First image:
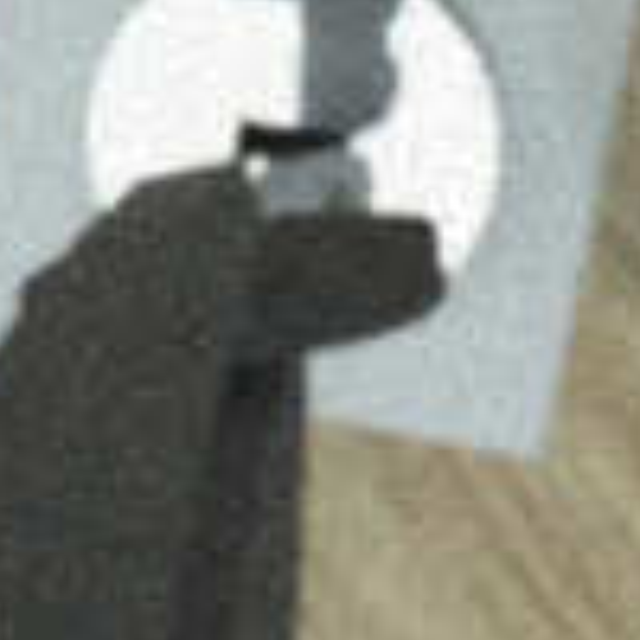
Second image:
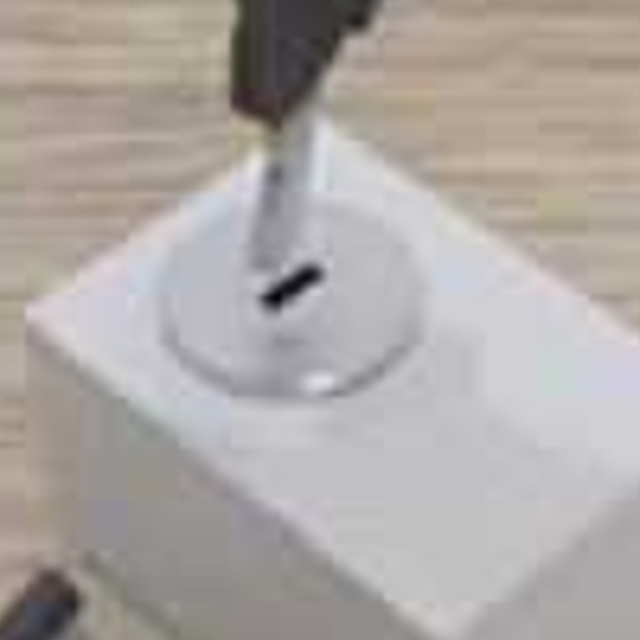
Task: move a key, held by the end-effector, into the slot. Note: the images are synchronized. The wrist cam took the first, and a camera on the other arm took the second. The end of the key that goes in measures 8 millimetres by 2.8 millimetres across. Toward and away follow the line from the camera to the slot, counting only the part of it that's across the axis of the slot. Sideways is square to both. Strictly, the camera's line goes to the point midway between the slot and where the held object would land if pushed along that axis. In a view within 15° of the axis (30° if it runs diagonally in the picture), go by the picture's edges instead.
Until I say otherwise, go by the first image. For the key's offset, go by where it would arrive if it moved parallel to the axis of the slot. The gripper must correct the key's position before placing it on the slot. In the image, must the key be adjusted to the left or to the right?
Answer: To the left
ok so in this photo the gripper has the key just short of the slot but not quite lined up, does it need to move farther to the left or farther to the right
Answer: farther to the left
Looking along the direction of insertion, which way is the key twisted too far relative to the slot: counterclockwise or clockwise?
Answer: counterclockwise
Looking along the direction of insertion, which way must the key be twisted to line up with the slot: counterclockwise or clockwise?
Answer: clockwise
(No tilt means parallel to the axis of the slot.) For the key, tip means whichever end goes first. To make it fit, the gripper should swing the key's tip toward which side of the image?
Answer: Left
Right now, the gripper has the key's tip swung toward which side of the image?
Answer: Right
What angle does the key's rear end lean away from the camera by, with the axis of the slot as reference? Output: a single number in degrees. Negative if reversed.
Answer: -6
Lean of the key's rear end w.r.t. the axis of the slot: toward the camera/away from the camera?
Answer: Toward
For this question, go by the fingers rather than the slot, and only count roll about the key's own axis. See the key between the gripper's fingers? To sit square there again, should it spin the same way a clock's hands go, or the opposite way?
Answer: It should spin the opposite way to a clock's hands, by 6°.
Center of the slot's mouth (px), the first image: [291, 146]
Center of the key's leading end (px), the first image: [331, 171]
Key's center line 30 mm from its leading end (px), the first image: [257, 259]
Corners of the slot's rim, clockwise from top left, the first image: [235, 112], [355, 135], [347, 179], [228, 156]
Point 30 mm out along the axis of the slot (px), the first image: [234, 288]
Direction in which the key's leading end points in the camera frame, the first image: [0.07, -0.22, 0.97]
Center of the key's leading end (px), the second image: [270, 269]
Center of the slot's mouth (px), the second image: [291, 287]
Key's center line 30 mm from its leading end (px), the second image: [297, 58]
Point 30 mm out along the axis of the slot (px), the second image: [281, 74]
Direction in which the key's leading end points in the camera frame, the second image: [-0.09, 0.56, 0.83]
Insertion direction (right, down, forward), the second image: [0.04, 0.59, 0.81]
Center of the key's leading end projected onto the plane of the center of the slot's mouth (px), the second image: [272, 305]
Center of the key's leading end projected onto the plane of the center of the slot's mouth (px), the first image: [339, 147]
